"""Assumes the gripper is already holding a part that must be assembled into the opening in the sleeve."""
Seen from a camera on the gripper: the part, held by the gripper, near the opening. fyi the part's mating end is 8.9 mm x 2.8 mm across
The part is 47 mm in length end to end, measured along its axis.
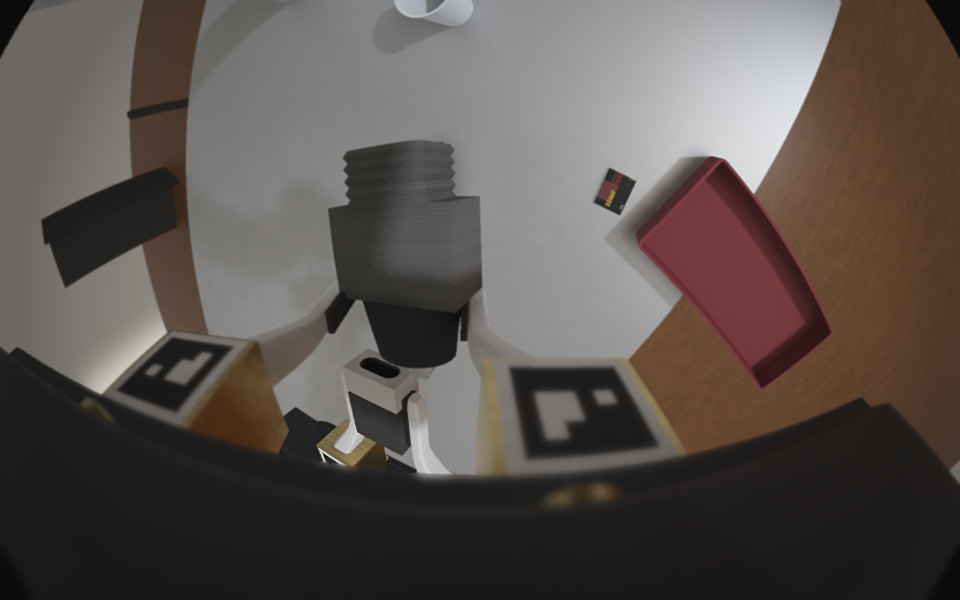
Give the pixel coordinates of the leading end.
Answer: (420, 376)
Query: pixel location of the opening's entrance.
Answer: (379, 367)
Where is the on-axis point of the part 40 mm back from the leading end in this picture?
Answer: (400, 182)
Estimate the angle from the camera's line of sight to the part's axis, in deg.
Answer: 57°
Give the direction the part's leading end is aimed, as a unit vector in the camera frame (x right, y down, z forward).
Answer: [0.03, 0.93, 0.36]
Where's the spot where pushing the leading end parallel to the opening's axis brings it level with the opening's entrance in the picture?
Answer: (420, 385)
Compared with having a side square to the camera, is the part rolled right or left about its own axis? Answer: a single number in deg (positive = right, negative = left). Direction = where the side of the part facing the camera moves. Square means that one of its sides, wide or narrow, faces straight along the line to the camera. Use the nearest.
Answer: -33
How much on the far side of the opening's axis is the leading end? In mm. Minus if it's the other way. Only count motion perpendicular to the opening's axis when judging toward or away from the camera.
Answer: -7.7
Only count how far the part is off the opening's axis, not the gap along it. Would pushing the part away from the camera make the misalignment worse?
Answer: No
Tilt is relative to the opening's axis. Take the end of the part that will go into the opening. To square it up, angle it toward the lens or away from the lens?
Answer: Away from the lens
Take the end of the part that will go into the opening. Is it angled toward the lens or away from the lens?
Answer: Toward the lens
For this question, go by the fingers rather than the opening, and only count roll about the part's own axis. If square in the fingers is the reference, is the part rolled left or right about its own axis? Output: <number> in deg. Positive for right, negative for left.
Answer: -22
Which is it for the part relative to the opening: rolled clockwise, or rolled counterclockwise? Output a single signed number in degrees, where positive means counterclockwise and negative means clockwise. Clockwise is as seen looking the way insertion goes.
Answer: 4
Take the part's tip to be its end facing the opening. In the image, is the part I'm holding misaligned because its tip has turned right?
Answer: Yes
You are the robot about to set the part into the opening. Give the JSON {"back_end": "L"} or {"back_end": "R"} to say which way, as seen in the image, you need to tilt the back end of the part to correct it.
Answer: {"back_end": "R"}
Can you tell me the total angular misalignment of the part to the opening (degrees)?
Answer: 7°
